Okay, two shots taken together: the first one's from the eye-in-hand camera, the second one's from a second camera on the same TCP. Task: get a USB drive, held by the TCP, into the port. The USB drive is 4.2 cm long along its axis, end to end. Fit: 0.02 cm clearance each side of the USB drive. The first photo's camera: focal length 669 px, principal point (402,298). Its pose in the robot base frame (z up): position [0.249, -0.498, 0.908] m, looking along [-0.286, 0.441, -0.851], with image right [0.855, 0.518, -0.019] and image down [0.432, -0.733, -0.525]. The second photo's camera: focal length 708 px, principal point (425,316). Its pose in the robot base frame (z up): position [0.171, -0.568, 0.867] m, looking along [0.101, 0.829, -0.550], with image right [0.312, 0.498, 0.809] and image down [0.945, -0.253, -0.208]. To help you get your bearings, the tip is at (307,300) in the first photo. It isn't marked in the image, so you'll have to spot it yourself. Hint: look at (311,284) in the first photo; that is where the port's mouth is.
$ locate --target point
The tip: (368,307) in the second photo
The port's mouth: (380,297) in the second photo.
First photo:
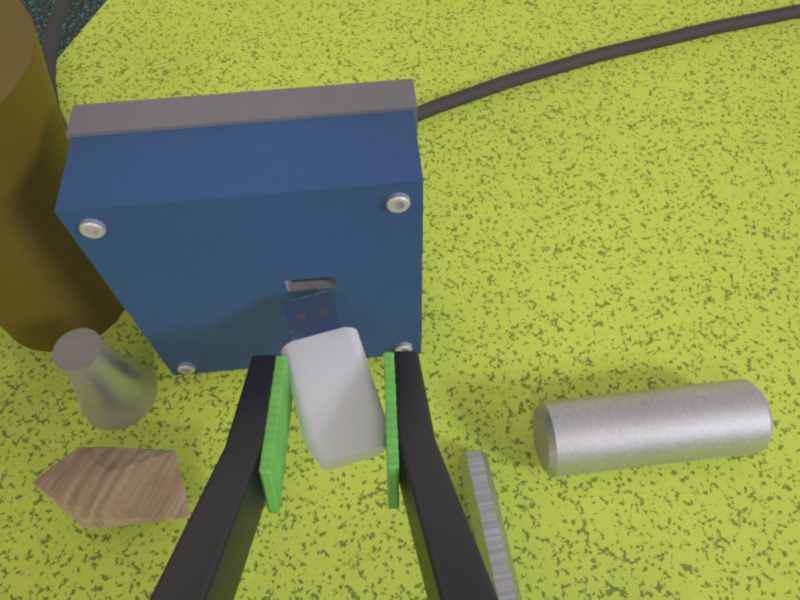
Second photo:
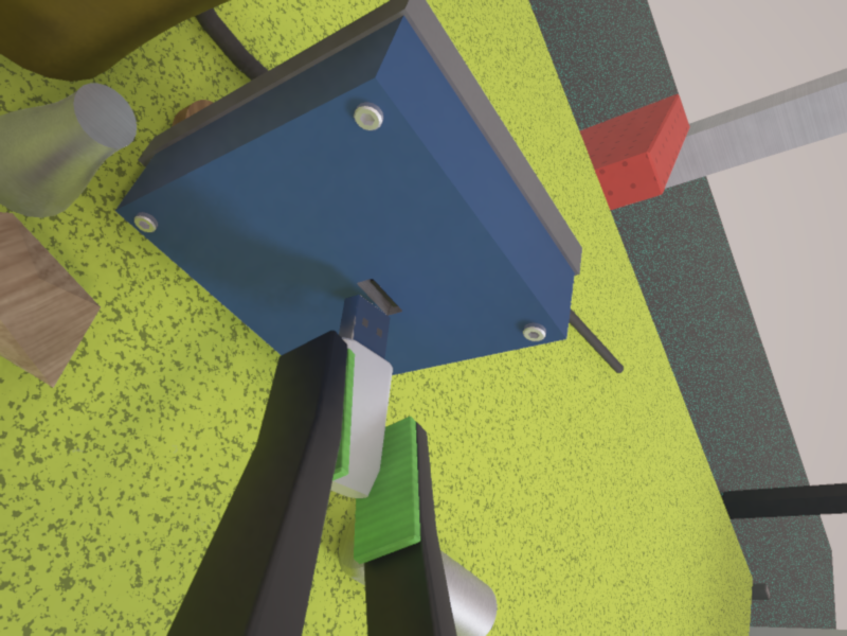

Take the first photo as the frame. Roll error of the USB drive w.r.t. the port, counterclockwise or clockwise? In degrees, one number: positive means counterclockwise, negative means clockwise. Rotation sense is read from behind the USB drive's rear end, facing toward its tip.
-2

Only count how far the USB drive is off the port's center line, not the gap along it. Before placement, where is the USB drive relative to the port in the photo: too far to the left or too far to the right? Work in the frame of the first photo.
It's too far to the left.

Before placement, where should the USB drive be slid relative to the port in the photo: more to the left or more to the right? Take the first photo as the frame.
It should be slid more to the right.

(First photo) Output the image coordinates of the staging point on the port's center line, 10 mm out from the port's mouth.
(312,318)

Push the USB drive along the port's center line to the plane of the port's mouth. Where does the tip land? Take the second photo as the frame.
(372,295)

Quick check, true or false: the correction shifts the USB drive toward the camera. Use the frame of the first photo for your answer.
True

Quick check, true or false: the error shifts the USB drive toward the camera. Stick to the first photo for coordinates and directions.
False

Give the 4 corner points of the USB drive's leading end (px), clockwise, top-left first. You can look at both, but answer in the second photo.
(344,297), (359,293), (390,316), (376,320)

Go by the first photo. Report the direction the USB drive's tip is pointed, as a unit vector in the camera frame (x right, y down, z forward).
[-0.31, -0.81, 0.50]

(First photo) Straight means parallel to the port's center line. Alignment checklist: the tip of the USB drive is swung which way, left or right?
left

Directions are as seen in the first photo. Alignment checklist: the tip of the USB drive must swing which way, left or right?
right

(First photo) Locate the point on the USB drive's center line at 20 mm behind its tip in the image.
(327,369)

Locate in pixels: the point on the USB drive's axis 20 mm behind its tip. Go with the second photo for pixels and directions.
(355,387)

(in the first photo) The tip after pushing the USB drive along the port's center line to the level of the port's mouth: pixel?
(307,287)

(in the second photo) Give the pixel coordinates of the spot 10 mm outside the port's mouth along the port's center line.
(369,330)

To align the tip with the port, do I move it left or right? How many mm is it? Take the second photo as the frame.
1.9 mm right

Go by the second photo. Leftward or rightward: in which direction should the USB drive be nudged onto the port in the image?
Rightward
